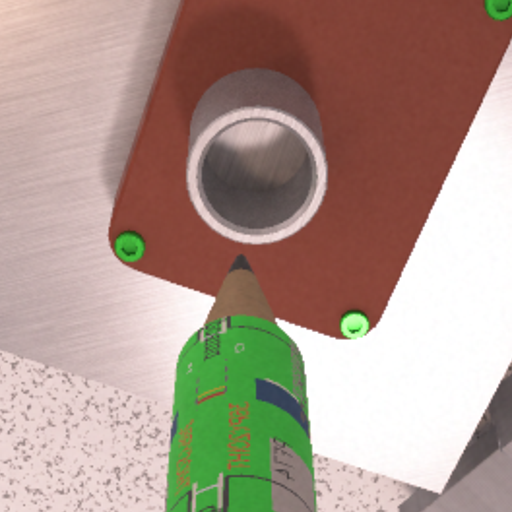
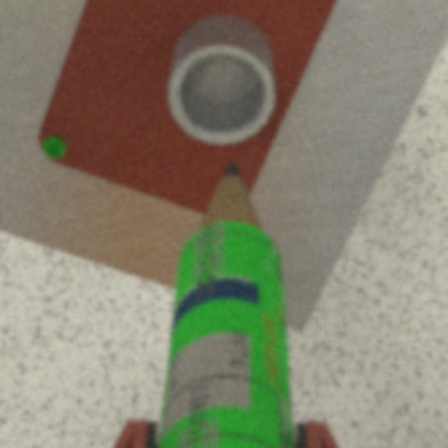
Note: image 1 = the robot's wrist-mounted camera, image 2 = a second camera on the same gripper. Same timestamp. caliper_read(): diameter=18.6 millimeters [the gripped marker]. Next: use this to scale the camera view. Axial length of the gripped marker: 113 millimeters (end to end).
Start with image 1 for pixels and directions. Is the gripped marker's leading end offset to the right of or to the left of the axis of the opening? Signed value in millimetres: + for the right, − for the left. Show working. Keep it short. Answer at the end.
Leading end at [240, 259], opening at [257, 177]
Gap along the axis ≈ 39.4 mm
Pushed straight in, it lands at [240, 177]
Its miss has a component of 16.2 px to the left
Scale that way ≈ 5.28 px/mm
Offset = 16.2 / 5.28 = 3.1 mm
=> -3.1
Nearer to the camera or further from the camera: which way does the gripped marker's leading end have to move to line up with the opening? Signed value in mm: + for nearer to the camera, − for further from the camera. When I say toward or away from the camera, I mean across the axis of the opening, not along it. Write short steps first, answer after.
Image 1: leading end at [240, 259], opening at [257, 177]
Image 2: leading end at [232, 164], opening at [221, 96]
Let g be the gap along the axis, d the offset away from image 1's camera, and s the offset to the right in image 1
s ≈ -3.1 mm
In image 1 it looks 13.1 mm out along the axis: 0.34 g + 0.94 d + 0.02 s = 13.1
In image 2 it looks 14.7 mm out along the axis: 0.37 g - 0.93 d + 0.04 s = 14.7
Solving: g = 39.4 mm, d = -0.3 mm
=> -0.3
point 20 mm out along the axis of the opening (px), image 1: [258, 216]
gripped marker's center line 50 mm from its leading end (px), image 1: [240, 402]
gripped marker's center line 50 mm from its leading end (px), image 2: [229, 293]
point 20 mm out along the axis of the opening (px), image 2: [219, 128]
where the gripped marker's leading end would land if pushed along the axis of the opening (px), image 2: [233, 96]
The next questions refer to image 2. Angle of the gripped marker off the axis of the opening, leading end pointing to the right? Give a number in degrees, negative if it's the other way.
0
